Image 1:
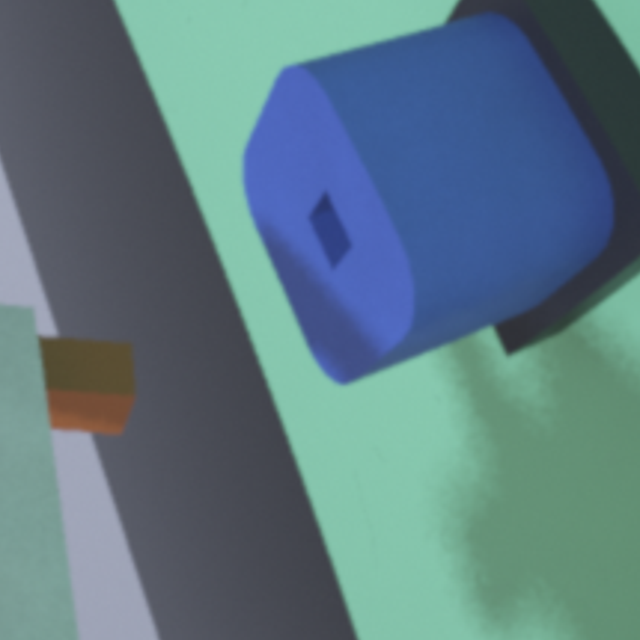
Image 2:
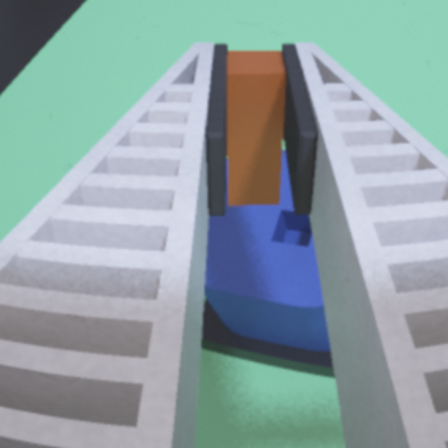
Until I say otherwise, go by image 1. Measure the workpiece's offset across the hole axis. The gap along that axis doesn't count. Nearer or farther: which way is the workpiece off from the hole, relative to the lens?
Nearer
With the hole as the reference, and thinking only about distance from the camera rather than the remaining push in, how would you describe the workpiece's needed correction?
Further from the camera
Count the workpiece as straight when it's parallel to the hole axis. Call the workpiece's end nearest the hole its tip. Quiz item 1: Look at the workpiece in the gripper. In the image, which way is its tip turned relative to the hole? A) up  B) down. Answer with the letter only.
B
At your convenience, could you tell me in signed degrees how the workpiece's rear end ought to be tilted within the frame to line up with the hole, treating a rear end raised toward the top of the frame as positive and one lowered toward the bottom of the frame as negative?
-21°
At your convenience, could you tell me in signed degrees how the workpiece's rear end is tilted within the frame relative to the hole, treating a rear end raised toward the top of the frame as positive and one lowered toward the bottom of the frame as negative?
+21°
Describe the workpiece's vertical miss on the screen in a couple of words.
Too far down
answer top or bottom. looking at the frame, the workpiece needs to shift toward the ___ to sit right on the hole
top
